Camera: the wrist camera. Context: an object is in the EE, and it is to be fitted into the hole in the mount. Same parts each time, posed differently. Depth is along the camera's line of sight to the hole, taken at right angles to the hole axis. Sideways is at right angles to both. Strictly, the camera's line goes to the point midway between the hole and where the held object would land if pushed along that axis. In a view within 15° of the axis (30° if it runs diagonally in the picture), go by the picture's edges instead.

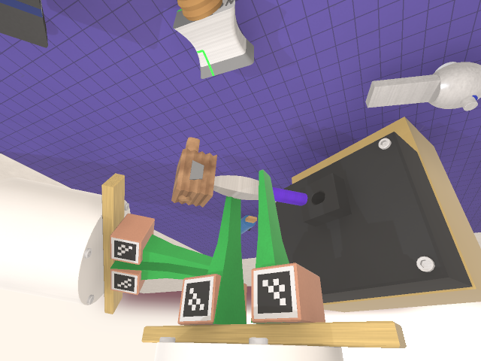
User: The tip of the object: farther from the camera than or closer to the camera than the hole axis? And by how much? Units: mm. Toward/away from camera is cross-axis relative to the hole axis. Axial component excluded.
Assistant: closer, 4 mm

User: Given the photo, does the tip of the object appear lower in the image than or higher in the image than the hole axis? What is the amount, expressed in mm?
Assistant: lower, 4 mm
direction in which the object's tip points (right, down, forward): [0.94, 0.18, 0.29]

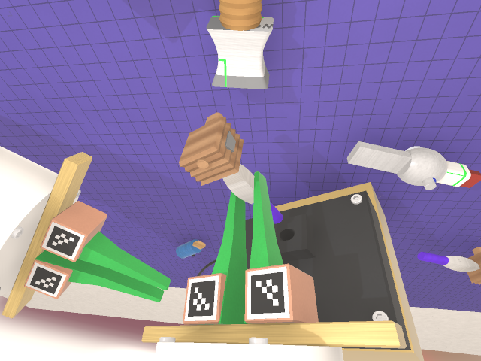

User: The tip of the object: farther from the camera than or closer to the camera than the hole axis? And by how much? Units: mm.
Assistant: farther, 4 mm
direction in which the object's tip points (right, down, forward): [0.55, 0.58, 0.59]

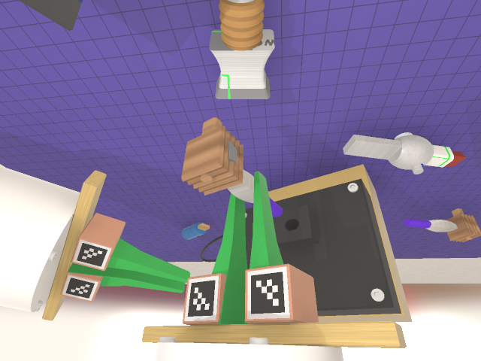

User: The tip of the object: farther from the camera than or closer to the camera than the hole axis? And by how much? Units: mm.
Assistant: 0 mm

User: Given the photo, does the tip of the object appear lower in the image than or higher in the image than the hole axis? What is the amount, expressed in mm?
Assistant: 0 mm
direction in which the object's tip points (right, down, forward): [0.55, 0.45, 0.70]

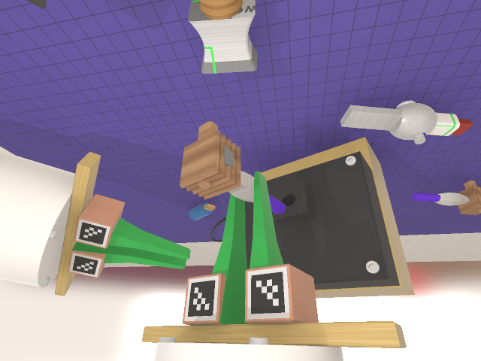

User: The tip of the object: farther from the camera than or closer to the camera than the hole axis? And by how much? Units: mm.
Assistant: closer, 7 mm

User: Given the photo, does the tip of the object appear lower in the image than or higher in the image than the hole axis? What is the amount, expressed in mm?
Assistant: lower, 7 mm
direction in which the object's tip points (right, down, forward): [0.60, 0.39, 0.70]

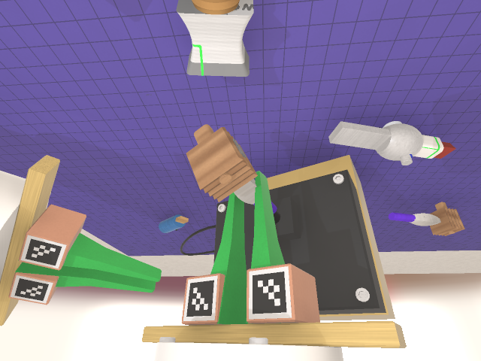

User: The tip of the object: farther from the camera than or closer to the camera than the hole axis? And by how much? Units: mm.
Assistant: farther, 3 mm

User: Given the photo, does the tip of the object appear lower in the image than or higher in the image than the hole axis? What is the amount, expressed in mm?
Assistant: higher, 3 mm
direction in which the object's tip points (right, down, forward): [0.44, 0.41, 0.79]

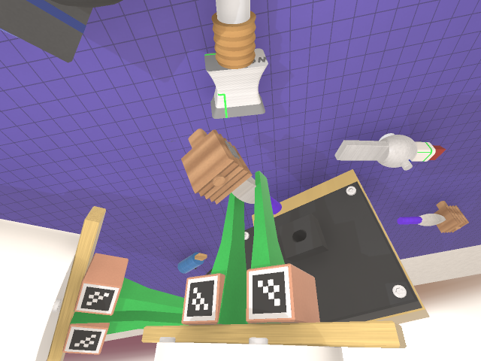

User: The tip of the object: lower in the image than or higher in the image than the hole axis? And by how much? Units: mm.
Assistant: higher, 9 mm

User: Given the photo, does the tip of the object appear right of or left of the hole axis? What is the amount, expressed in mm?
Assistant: left, 3 mm
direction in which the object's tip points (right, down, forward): [0.53, 0.38, 0.76]

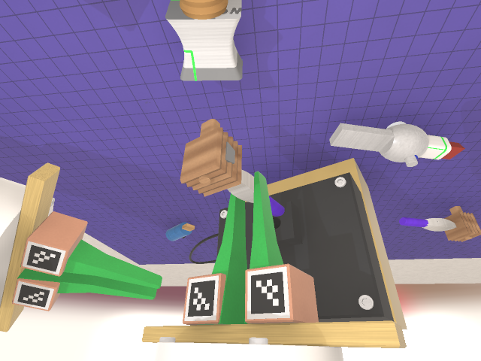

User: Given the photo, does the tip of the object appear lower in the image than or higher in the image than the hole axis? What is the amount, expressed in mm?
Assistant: higher, 7 mm
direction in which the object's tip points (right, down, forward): [0.58, 0.43, 0.69]

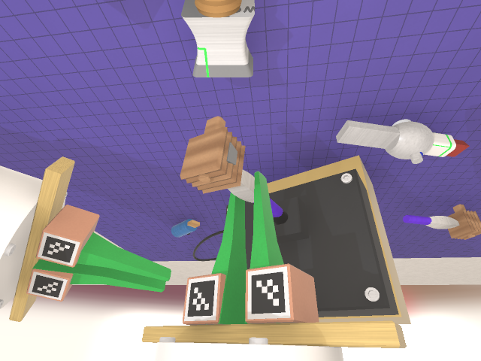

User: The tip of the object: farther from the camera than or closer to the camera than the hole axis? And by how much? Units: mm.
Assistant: farther, 1 mm

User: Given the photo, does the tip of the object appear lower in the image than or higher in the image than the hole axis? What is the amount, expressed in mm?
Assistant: higher, 1 mm
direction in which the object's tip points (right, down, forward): [0.55, 0.45, 0.70]
